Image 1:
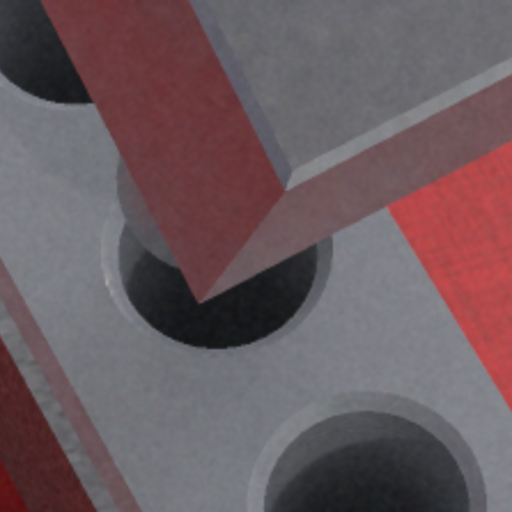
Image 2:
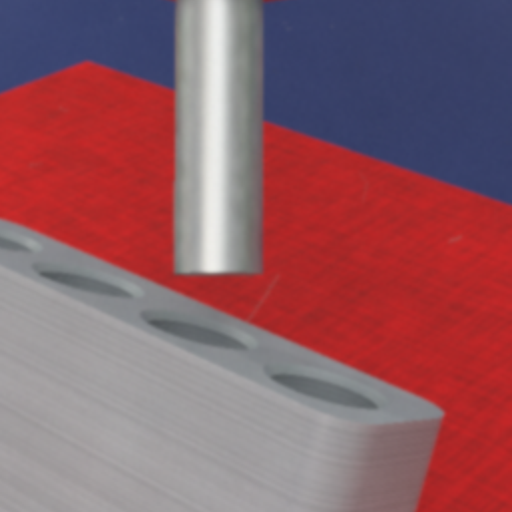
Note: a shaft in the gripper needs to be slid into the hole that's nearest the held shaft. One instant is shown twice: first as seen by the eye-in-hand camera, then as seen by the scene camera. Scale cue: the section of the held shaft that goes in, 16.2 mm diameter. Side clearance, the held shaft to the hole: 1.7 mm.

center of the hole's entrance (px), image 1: (216, 248)
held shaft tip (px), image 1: (205, 183)
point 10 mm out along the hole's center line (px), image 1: (210, 200)
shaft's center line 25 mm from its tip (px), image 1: (233, 125)
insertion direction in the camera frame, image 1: [0.00, 0.20, 0.98]
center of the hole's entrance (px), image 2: (199, 329)
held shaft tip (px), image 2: (218, 274)
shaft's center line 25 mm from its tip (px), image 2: (219, 138)
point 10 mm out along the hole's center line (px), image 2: (213, 277)
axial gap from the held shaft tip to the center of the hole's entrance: 11 mm
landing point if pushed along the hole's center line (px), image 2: (203, 331)
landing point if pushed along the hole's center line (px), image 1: (213, 237)

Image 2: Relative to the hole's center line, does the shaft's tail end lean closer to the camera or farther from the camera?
farther

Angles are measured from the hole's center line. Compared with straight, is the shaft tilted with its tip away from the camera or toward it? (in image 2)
It's tilted with its tip toward the camera.

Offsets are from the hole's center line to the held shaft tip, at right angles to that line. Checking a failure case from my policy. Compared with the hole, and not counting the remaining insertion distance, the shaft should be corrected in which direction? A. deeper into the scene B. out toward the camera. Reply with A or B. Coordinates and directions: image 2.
A

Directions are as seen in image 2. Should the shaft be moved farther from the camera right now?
Yes

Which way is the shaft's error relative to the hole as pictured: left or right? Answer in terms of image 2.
Right

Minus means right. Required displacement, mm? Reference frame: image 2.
1 mm

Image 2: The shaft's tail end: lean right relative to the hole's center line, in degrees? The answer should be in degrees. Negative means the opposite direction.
-15
